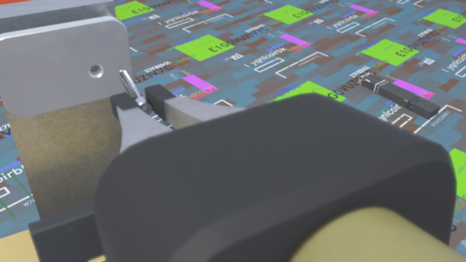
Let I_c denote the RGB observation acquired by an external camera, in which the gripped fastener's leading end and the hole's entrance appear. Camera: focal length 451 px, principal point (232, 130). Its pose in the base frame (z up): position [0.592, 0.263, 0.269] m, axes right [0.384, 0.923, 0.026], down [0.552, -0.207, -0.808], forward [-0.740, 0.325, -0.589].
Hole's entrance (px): (96, 71)
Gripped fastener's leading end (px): (123, 74)
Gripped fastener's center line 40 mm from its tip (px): (143, 108)
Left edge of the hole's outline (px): (90, 72)
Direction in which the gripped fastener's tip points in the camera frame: [-0.44, -0.53, 0.72]
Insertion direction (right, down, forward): [-0.49, -0.53, 0.70]
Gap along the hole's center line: 12.4 mm
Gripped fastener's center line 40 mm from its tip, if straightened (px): (147, 108)
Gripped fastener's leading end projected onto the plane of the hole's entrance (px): (116, 65)
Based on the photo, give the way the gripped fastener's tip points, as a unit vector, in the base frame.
[-1.00, -0.06, 0.00]
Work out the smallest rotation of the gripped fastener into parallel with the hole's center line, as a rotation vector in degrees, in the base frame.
[0, 0, 3]
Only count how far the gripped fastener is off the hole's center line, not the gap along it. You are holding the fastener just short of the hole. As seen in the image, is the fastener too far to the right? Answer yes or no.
Yes
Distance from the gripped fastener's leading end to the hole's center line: 12.4 mm
